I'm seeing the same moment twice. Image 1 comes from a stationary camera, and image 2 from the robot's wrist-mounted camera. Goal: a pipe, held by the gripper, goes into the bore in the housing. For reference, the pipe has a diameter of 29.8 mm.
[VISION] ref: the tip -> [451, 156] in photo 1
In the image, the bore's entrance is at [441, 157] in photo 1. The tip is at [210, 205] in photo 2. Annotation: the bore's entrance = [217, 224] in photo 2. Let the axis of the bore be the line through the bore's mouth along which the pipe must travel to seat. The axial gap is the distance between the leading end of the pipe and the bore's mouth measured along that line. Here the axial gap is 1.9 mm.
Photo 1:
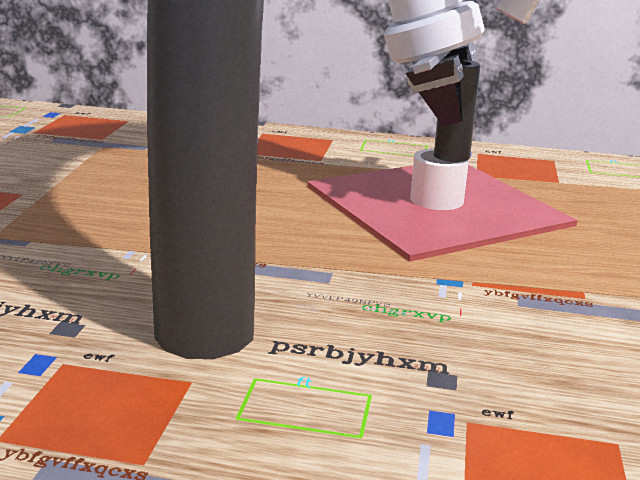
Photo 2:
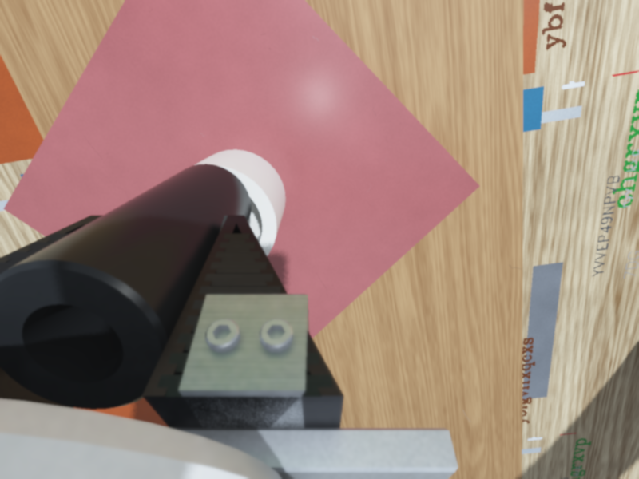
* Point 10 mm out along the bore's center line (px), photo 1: [442, 145]
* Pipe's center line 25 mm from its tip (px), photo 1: [454, 126]
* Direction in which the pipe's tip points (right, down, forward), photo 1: [-0.03, 0.91, 0.42]
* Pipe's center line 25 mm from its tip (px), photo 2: [185, 229]
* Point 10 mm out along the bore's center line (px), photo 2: [209, 234]
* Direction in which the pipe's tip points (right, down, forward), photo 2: [0.00, -0.39, 0.92]
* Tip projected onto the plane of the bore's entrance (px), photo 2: [211, 203]
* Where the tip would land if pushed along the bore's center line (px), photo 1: [451, 158]

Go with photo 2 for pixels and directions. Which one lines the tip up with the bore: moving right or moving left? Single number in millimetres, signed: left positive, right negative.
-1.0

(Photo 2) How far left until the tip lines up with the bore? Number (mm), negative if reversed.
-1.0

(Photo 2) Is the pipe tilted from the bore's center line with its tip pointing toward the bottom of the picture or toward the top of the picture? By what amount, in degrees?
0°

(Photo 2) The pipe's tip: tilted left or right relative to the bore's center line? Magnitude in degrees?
0°

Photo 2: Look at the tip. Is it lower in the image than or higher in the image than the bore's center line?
Higher
